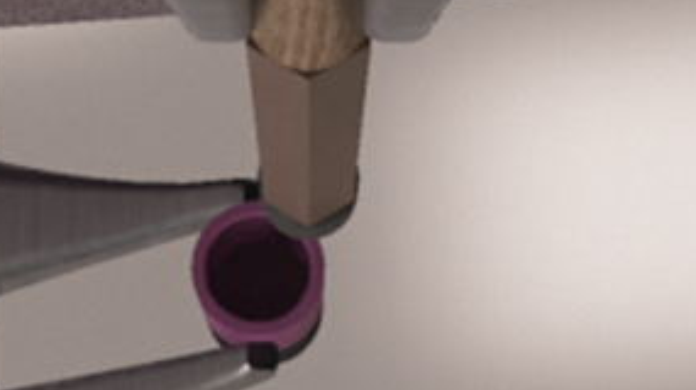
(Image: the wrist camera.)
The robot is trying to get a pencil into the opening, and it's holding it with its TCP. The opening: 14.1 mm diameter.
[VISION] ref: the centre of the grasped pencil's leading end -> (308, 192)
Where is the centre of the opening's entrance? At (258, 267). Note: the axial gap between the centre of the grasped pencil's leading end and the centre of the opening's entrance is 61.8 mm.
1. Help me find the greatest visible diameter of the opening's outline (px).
106
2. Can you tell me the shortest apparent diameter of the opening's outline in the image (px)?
104
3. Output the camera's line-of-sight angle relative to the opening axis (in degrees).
8
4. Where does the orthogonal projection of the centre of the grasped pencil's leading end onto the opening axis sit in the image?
(245, 190)
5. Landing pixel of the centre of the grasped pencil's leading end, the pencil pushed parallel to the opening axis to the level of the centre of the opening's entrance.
(308, 268)
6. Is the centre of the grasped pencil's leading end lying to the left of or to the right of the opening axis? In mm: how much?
6.7 mm right
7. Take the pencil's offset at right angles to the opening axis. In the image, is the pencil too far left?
No
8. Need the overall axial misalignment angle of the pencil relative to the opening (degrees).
0
